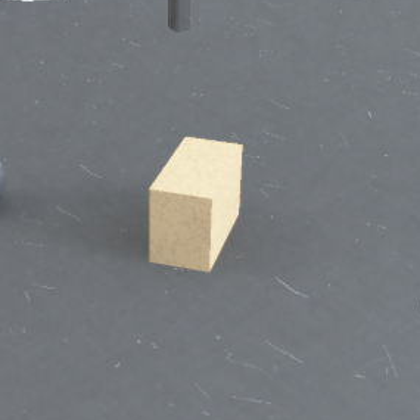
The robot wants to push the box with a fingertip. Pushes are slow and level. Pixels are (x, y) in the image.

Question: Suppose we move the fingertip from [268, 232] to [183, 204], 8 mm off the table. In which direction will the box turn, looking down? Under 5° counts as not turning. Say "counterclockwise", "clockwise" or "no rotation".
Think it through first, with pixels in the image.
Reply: In the image, it goes mostly left.
The center of mass is at [197, 201]. Projected to the push's height, it's at [196, 224].
The push's line passes above the center of mass.
Pushing left, above the center of mass, turns it counterclockwise.
Answer: counterclockwise
